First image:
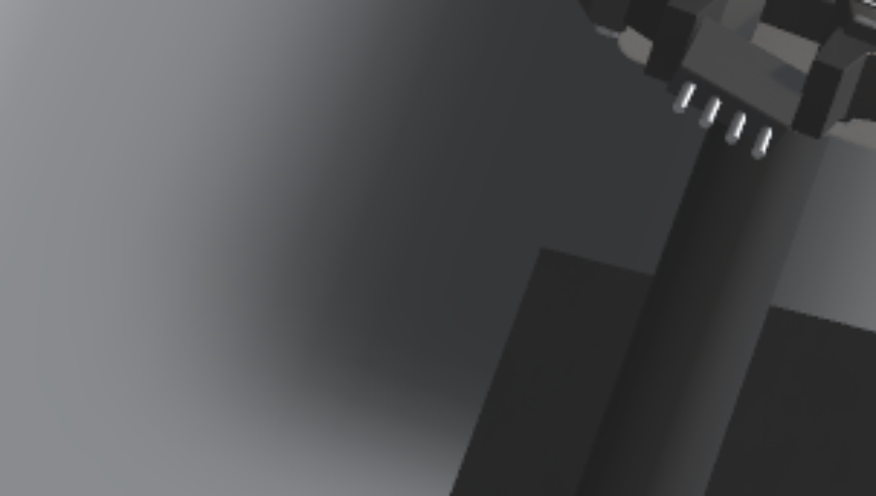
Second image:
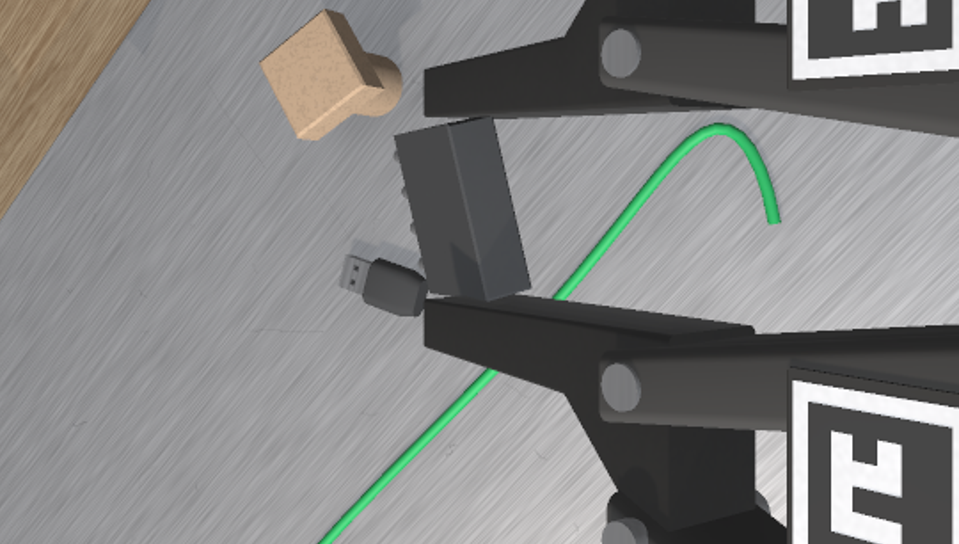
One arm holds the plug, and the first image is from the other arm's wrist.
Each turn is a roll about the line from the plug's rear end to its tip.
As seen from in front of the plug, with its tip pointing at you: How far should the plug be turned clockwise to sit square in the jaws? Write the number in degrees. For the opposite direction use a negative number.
-12.7
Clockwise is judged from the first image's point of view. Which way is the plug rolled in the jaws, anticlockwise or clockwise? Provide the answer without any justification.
Clockwise
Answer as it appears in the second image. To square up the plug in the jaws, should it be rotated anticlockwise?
No
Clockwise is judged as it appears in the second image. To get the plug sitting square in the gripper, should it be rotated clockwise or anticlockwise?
Clockwise
